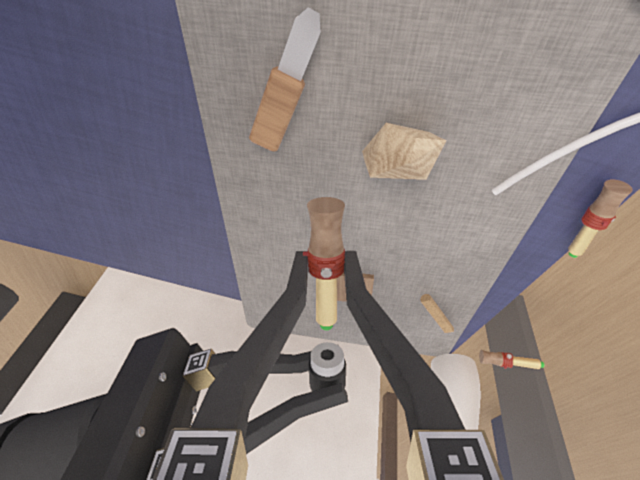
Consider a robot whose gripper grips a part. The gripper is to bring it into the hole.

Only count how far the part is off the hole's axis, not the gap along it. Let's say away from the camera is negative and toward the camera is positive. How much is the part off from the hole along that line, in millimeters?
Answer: -4.3 mm
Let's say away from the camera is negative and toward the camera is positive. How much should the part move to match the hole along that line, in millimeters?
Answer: +4.3 mm
